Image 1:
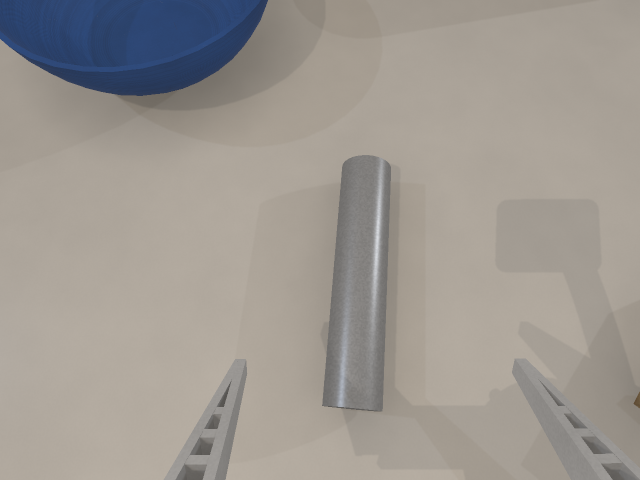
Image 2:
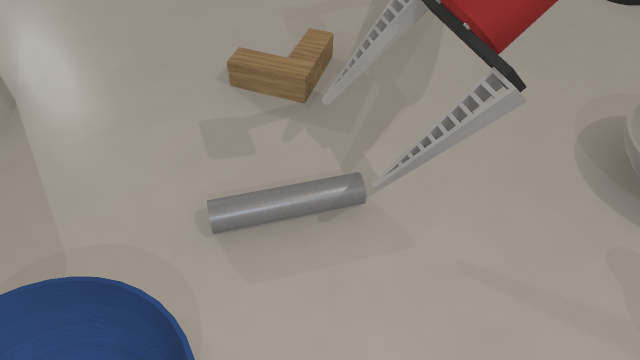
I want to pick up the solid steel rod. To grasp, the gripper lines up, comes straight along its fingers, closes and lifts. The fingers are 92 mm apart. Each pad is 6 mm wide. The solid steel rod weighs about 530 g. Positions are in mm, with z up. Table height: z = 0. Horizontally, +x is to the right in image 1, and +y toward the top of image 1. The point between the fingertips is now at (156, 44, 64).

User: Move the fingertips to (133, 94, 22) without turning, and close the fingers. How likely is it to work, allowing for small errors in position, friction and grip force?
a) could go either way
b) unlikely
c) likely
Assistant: a
